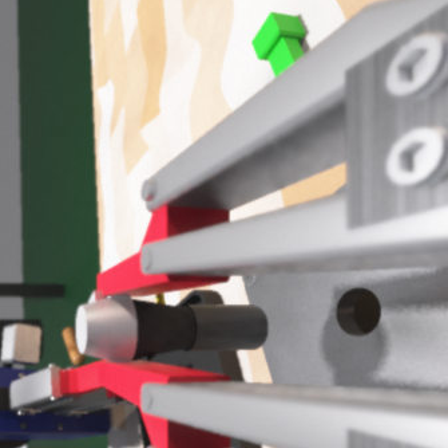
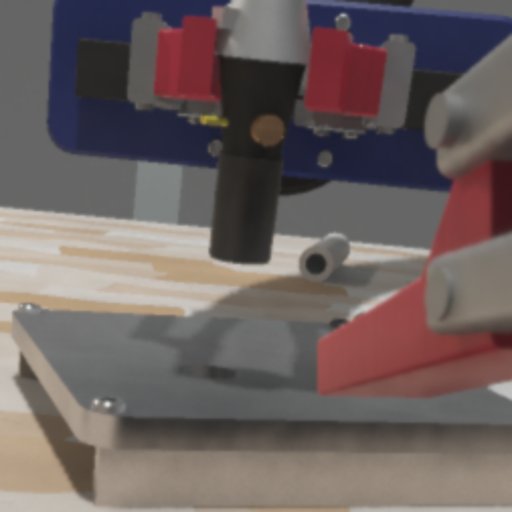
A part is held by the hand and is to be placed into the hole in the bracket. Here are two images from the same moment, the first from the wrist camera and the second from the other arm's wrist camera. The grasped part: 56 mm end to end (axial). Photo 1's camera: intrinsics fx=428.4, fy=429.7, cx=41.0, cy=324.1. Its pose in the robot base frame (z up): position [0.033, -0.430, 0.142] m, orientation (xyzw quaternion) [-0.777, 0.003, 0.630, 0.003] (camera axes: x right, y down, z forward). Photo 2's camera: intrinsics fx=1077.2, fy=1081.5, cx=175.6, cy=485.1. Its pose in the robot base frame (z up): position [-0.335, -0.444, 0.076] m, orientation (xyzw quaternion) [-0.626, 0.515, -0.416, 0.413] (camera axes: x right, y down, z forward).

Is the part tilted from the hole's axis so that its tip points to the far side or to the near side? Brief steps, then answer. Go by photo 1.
If it were straight, the part would be seen about 52° from end-on
It's seen about 56° from end-on
Its rear end leans 56 - 52 = 4° to the far side, so its tip points to the near side
Final answer: Near side
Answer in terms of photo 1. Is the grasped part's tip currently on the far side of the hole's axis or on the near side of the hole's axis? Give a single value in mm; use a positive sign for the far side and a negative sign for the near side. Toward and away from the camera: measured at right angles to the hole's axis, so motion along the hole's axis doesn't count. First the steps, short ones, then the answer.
Photo 1: tip at (254, 327), hole at (357, 312)
Photo 2: tip at (239, 258), hole at (209, 371)
Let g be the gap along the axis, d the offset away from photo 1's camera, and s the offset downward in photo 1
s ≈ 4.8 mm
In photo 1 it looks 26.1 mm out along the axis: 0.67 g + 0.75 d - 0.02 s = 26.1
In photo 2 it looks 26.0 mm out along the axis: 0.98 g - 0.21 d - 0.02 s = 26.0
Solving: g = 28.6 mm, d = 9.3 mm
Final answer: +9.3
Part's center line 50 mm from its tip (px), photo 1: (100, 329)
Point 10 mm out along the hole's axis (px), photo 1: (330, 311)
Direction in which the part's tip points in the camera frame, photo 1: [0.99, -0.01, 0.14]
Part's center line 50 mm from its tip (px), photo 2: (267, 20)
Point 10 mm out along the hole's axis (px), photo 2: (214, 331)
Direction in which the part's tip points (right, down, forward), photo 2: [-0.10, 0.92, 0.38]
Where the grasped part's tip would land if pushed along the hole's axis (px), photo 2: (225, 382)
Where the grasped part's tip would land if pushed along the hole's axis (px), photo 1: (330, 327)
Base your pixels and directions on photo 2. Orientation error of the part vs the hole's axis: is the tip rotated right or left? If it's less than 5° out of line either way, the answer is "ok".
ok
